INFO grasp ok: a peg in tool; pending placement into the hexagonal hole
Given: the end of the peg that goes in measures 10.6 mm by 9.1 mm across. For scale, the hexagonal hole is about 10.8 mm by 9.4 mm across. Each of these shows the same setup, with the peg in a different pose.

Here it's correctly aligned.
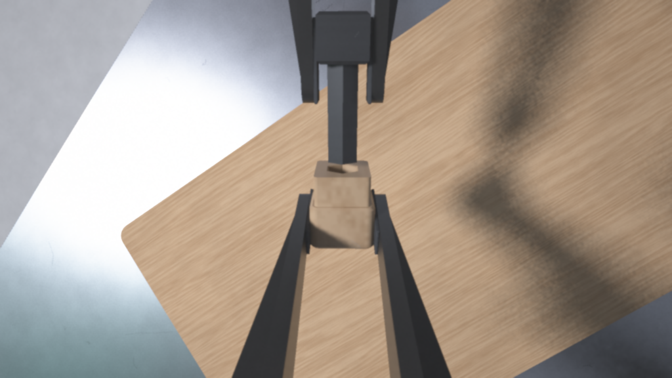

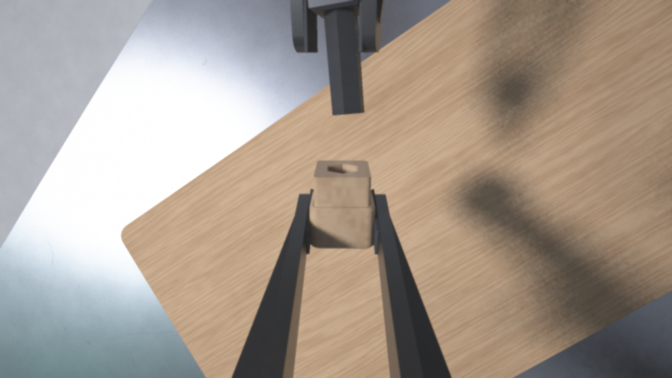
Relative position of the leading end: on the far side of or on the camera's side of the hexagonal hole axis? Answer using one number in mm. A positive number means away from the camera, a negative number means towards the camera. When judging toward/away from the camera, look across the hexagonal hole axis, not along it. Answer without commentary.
1.4
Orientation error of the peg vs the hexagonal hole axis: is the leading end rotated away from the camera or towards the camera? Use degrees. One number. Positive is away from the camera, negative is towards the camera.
-8
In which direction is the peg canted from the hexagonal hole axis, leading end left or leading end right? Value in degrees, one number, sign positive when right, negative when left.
5

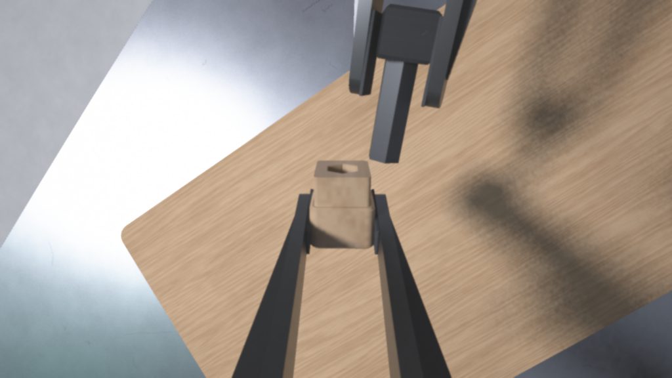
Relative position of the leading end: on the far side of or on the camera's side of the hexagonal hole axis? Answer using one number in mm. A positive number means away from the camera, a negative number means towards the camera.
-1.3
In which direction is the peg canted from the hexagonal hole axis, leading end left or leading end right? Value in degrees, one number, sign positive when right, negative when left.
-8

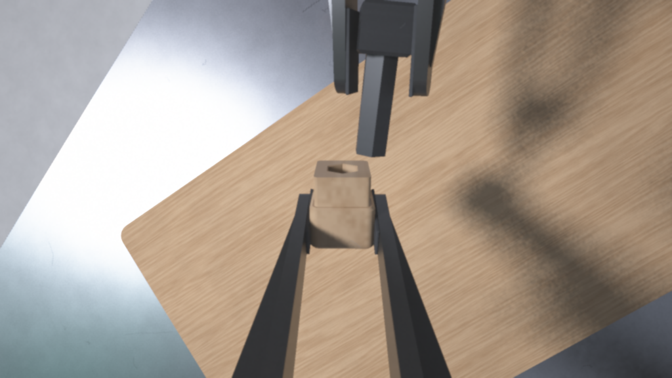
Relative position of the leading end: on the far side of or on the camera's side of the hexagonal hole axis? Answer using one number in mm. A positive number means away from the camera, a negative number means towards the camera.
-0.1
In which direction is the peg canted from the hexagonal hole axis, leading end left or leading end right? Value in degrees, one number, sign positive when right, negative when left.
-5

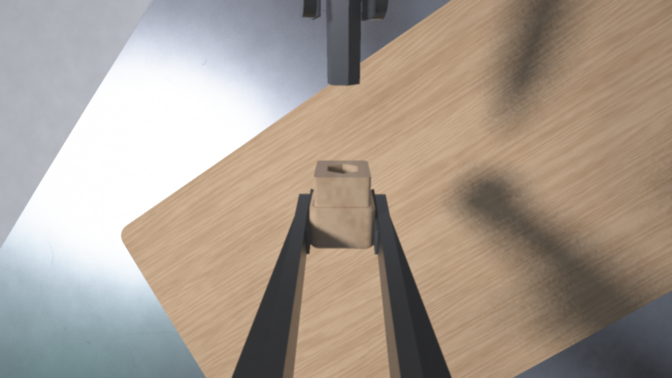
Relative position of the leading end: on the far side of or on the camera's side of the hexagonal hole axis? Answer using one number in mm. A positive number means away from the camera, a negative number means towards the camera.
4.2
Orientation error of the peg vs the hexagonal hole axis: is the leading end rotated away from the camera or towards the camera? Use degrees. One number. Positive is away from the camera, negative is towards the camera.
3
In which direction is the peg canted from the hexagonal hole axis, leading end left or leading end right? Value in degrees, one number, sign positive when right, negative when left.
0
